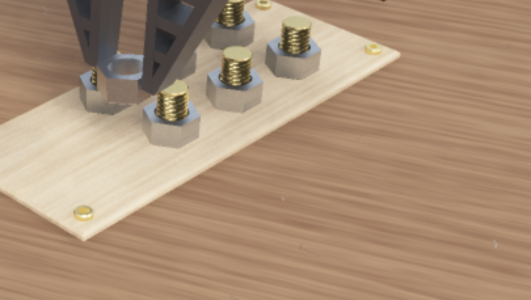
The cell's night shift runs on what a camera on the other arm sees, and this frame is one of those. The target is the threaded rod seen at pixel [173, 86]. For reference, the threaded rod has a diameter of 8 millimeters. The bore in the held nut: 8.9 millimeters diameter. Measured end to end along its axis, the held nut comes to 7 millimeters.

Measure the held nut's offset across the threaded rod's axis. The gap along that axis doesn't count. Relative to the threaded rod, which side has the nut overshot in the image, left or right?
Left
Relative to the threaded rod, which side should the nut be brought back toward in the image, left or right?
Right
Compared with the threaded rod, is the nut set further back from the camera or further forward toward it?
Further forward
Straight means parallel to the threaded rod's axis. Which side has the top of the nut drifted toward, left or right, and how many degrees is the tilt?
Left, 3.2°
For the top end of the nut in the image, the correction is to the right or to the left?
right
